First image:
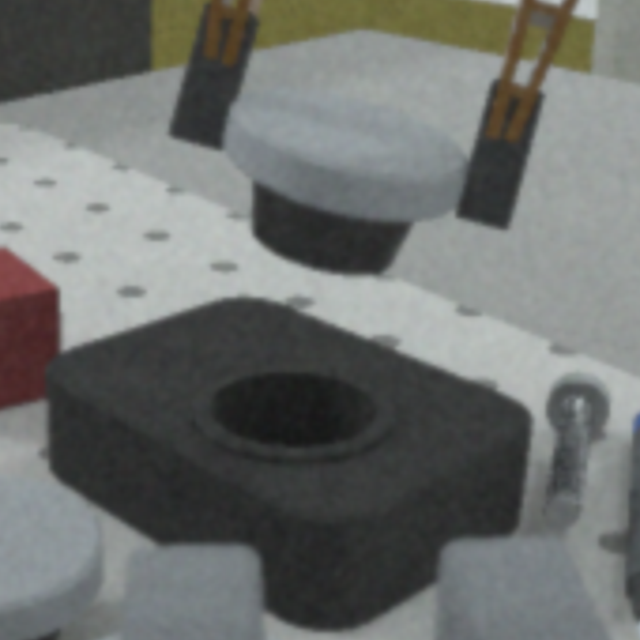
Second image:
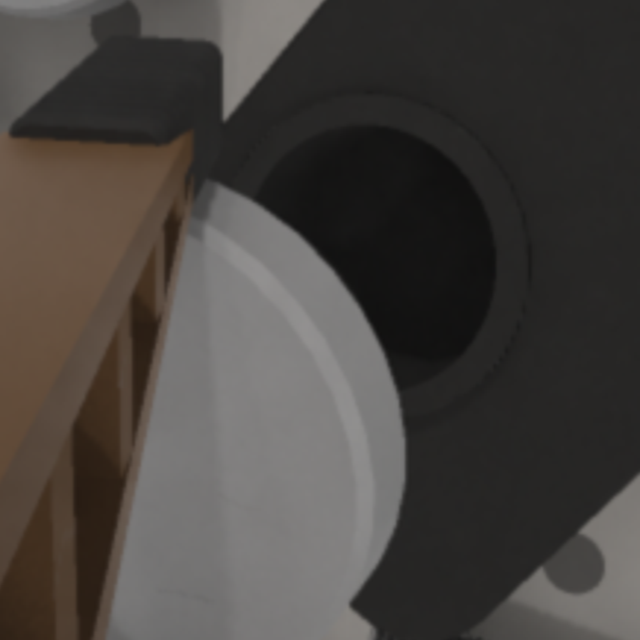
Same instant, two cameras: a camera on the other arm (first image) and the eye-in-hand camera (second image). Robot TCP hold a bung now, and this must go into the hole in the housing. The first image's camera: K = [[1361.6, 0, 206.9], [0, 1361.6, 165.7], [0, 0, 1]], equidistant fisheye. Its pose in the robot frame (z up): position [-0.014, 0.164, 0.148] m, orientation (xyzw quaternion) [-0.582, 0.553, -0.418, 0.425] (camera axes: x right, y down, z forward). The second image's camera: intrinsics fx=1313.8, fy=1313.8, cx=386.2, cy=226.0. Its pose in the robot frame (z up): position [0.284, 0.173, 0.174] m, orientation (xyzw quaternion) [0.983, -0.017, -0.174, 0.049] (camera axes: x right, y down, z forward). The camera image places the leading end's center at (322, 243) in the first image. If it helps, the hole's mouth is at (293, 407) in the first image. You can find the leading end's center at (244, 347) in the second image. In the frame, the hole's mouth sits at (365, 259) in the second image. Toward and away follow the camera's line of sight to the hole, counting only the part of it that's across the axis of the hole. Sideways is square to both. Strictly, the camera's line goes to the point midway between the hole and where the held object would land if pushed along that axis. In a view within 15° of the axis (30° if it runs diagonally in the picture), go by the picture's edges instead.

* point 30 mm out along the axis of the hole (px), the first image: (299, 265)
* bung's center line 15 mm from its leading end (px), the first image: (341, 170)
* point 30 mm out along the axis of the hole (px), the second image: (259, 297)
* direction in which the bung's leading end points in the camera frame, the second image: [0.36, -0.29, 0.88]
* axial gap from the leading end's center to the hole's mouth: 34.5 mm
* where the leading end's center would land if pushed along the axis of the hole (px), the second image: (370, 293)
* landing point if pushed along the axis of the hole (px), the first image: (314, 407)

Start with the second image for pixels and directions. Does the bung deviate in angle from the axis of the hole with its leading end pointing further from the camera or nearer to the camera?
nearer

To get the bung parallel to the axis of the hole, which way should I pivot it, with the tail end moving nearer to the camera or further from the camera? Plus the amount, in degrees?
6° nearer

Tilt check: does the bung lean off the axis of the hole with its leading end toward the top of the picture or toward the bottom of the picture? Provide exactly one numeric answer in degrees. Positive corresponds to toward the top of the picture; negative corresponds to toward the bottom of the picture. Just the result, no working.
+10

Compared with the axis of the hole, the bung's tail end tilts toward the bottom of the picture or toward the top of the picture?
down

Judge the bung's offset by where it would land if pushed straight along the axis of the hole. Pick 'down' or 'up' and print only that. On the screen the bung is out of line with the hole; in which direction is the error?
down

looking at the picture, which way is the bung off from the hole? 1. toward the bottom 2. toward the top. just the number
1

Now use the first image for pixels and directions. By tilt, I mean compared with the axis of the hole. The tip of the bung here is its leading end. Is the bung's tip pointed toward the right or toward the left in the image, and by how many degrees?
Toward the left, 11°

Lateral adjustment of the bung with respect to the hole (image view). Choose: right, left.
Left
